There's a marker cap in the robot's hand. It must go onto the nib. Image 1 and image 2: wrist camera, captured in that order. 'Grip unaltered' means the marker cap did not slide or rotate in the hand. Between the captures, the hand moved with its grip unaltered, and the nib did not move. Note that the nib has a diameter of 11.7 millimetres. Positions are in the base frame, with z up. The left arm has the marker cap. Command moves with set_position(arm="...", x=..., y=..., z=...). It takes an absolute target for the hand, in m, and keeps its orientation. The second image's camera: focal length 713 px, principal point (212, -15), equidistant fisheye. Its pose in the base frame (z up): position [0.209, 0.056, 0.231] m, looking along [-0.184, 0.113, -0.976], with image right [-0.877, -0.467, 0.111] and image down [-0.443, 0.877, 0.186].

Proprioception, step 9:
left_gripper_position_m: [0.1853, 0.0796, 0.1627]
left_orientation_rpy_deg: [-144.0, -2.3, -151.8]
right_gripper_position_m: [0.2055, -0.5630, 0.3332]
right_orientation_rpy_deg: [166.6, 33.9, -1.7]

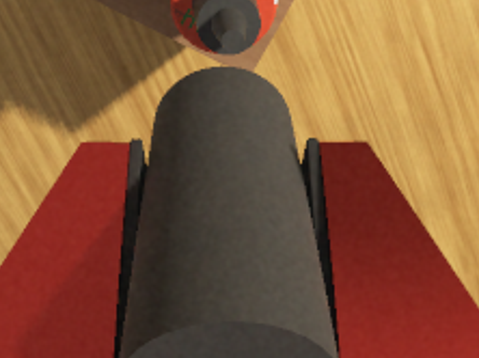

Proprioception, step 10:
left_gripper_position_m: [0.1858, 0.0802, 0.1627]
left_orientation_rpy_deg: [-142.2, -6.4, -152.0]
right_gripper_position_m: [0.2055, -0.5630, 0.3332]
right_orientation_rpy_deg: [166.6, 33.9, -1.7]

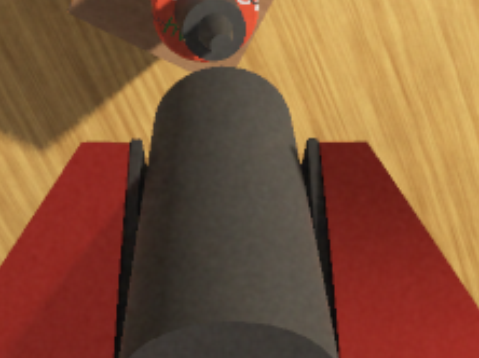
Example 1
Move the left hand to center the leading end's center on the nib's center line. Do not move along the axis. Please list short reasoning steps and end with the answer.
Now at [0.1858, 0.0802, 0.1627]
Move by [-0.0007, -0.0046, 0.0000]
x: 0.1858 - 0.0007 = 0.1851
y: 0.0802 - 0.0046 = 0.0756
z: 0.1627 + 0.0000 = 0.1627
Final answer: set_position(arm="left", x=0.1851, y=0.0756, z=0.1627)
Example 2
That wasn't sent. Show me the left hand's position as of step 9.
[0.1853, 0.0796, 0.1627]
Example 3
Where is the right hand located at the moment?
[0.2055, -0.5630, 0.3332]
